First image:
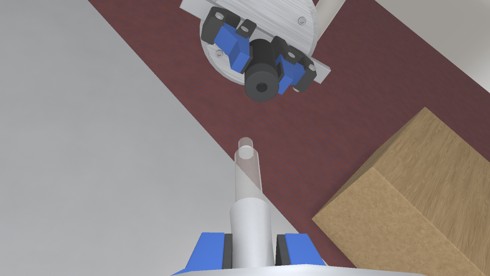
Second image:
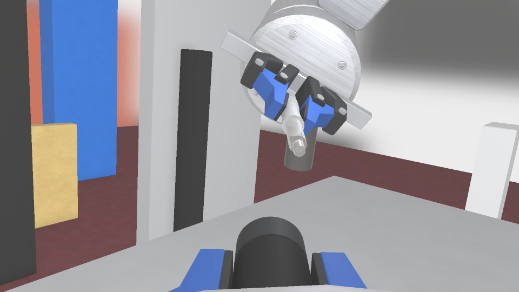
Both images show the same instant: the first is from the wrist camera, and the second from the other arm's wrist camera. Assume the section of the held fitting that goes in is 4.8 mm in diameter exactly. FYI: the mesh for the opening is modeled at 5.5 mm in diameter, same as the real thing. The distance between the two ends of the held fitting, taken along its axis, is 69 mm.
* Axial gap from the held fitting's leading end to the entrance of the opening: 57.6 mm
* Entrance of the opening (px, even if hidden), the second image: (270, 246)
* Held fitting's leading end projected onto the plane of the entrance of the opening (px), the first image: (245, 65)
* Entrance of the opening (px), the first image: (261, 87)
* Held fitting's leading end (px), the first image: (245, 142)
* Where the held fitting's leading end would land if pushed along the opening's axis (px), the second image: (323, 224)

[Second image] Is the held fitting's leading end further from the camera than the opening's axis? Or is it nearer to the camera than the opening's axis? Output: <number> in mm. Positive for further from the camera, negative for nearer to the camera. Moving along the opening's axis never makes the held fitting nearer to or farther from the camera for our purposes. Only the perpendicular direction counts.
-3.7

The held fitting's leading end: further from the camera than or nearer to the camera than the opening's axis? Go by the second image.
Nearer
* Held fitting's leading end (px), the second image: (299, 151)
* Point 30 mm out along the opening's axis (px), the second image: (267, 195)
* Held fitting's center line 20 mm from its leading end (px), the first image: (248, 182)
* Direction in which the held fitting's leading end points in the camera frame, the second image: [-0.01, 0.38, -0.93]
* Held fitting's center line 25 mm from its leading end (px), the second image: (294, 130)

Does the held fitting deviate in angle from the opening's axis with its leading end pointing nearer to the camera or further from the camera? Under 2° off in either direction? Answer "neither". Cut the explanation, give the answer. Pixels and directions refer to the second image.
Further
